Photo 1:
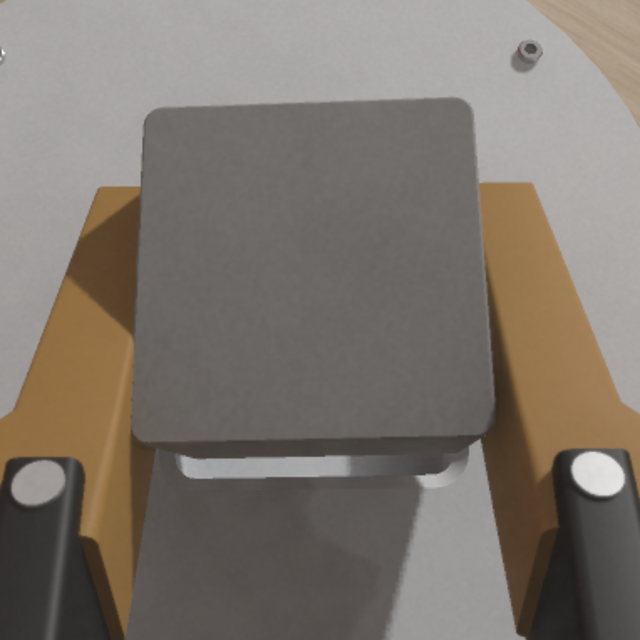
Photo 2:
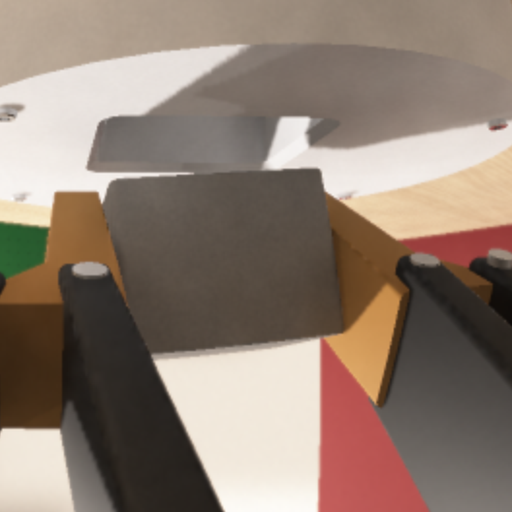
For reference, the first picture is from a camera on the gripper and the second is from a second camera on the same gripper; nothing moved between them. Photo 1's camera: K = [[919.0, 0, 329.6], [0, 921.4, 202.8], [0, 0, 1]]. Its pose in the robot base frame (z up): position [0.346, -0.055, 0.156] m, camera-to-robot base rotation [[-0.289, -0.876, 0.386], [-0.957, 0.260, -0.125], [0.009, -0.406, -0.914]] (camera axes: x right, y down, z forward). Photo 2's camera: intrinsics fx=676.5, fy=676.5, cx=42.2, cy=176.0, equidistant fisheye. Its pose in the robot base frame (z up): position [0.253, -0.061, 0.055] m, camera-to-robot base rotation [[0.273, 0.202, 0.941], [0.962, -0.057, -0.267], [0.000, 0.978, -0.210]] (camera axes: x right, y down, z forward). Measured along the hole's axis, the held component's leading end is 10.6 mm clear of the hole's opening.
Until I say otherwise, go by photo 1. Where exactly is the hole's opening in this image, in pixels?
(313, 336)
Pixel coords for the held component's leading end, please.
(322, 314)
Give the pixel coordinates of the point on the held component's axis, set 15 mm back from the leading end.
(316, 289)
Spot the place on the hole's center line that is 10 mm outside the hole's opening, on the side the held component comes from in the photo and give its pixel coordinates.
(312, 316)
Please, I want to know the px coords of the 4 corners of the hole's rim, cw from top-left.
(185, 214), (438, 211), (456, 472), (172, 477)
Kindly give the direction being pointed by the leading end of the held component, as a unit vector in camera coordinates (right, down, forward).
[0.04, 0.31, 0.95]
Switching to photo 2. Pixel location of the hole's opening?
(202, 149)
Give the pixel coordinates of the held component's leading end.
(197, 202)
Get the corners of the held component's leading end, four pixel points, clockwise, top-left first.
(109, 178), (324, 166), (260, 220), (93, 231)
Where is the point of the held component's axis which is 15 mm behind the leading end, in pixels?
(206, 279)
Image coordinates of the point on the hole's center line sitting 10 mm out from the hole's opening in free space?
(204, 199)
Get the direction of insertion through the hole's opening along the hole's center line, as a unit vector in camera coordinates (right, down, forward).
[0.00, -0.98, 0.21]
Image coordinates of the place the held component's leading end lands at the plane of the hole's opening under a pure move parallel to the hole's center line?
(195, 149)
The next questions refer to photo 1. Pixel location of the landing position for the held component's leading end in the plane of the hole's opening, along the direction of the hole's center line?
(322, 335)
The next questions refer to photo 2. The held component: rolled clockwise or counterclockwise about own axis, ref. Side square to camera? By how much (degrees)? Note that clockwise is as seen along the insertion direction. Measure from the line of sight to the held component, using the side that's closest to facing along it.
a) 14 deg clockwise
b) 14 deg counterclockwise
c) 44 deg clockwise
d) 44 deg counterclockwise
a
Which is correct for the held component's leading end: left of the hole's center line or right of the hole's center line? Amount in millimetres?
1.4 mm left
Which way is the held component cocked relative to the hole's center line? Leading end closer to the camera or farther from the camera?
Farther
